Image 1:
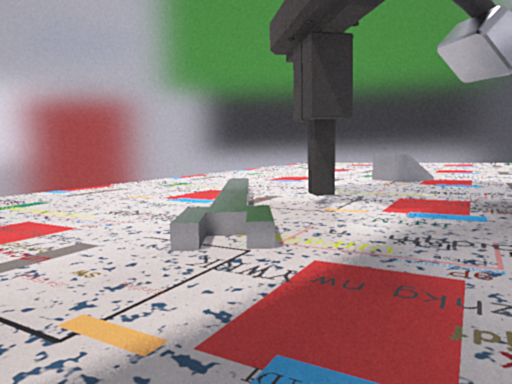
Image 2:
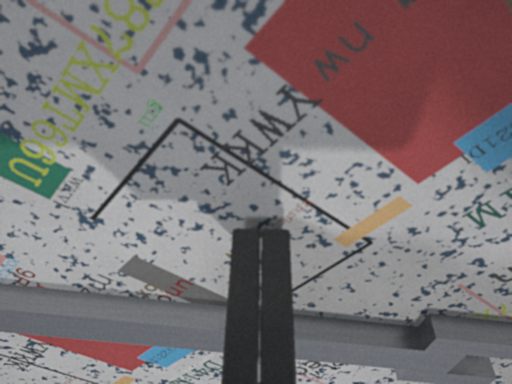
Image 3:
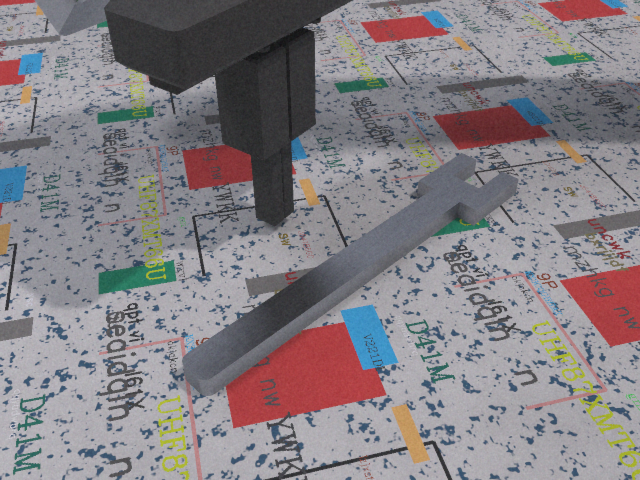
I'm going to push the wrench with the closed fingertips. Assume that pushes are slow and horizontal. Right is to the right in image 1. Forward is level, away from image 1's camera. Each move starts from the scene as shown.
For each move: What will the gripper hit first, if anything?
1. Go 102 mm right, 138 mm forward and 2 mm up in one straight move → The steel wedge
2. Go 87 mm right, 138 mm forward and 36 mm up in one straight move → Nothing
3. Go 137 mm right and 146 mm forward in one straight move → The steel wedge
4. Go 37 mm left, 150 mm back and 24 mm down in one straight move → The table
